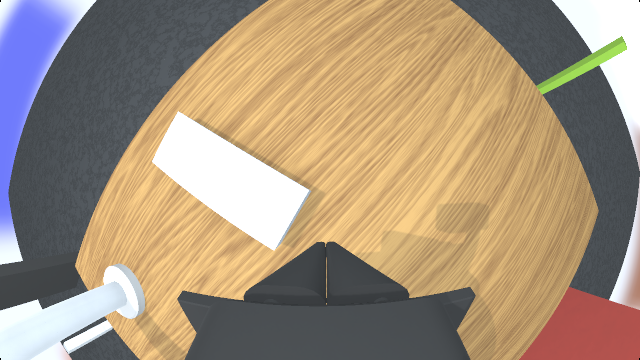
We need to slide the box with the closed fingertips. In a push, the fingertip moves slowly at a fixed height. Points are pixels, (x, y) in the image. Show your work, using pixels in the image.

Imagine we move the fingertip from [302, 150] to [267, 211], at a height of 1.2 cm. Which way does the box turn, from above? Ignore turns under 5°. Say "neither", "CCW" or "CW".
Center of mass: [223, 175]
Looking along the push, its line passes 6.2 cm left of the center of mass.
Pushing on the left turns it clockwise.
Answer: CW
